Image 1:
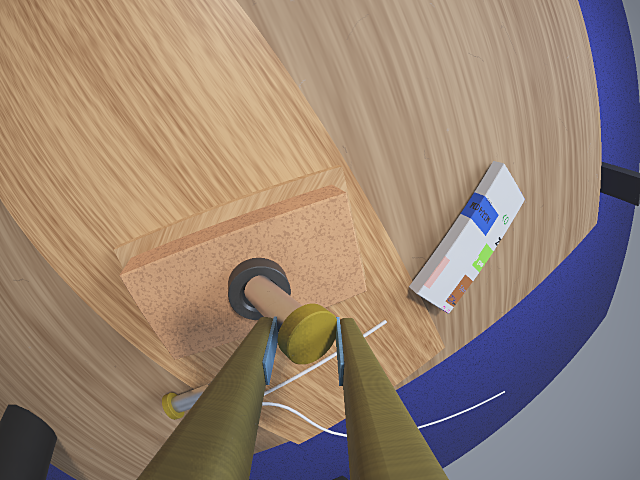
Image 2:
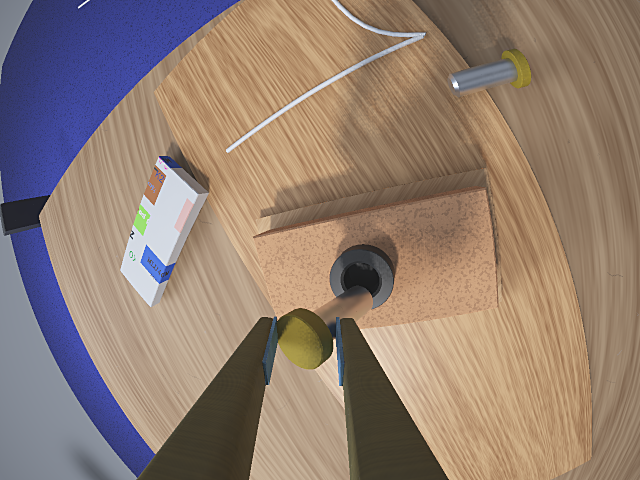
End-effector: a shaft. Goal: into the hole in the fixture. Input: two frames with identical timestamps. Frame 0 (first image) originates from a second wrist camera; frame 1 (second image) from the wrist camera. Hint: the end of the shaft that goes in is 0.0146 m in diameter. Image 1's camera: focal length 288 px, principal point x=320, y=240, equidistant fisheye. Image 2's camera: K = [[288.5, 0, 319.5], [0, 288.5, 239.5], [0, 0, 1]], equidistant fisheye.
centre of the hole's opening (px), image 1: x=259, y=295
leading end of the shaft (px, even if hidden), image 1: x=256, y=287
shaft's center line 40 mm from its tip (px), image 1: x=301, y=328
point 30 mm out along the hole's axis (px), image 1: x=267, y=331
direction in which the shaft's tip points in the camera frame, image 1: [-0.60, -0.27, 0.75]
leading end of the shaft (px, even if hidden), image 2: x=361, y=298
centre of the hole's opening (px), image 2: x=361, y=281
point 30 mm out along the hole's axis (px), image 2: x=349, y=306
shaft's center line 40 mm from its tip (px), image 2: x=311, y=334
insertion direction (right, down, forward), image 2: [0.29, -0.21, 0.93]
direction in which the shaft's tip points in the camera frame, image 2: [0.60, -0.20, 0.77]
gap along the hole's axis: 0.42 cm
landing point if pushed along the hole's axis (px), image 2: x=363, y=294
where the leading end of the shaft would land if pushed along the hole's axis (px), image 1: x=255, y=283
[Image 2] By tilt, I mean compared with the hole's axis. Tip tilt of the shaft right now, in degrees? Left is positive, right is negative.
-19°
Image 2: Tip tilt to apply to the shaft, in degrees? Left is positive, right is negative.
+19°
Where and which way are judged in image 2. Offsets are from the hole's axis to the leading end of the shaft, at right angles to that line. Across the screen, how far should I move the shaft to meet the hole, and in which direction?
3.6 mm to the left
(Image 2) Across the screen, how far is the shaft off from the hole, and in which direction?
3.6 mm to the right
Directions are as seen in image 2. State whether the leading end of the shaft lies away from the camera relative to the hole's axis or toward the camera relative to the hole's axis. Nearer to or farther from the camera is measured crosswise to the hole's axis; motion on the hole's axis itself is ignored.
away
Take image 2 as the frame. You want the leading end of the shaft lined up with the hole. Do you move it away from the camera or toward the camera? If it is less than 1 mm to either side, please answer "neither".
toward
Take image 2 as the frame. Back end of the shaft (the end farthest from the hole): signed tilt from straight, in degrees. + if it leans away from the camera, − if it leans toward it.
8°
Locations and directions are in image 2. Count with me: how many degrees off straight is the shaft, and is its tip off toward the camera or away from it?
8 degrees, toward the camera.
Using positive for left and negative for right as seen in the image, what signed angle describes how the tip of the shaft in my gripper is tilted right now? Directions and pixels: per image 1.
20°
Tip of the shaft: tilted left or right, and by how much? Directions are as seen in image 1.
Left by 20°
